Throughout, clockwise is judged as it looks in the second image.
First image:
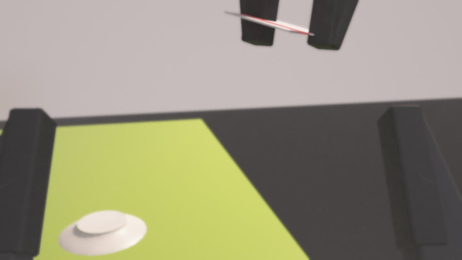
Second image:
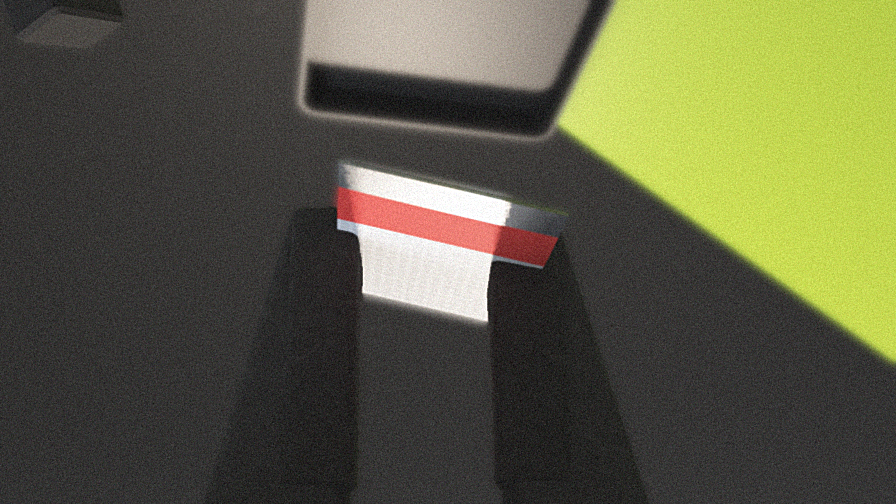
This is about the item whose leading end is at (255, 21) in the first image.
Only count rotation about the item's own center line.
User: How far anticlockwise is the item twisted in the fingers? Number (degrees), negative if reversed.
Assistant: -12.2
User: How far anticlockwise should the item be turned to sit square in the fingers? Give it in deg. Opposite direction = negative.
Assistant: +12.2
